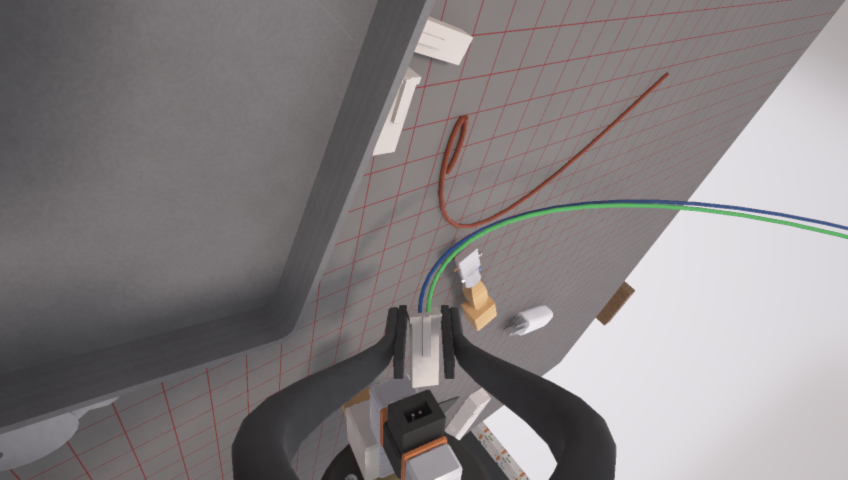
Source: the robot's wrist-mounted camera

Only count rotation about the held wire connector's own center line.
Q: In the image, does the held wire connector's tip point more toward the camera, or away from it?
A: away
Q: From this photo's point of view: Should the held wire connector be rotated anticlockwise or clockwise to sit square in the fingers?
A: clockwise
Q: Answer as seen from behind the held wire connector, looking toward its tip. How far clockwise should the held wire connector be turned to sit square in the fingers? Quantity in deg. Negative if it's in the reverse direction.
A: +12
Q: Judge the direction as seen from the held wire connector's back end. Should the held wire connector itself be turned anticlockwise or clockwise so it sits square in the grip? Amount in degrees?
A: 12° clockwise
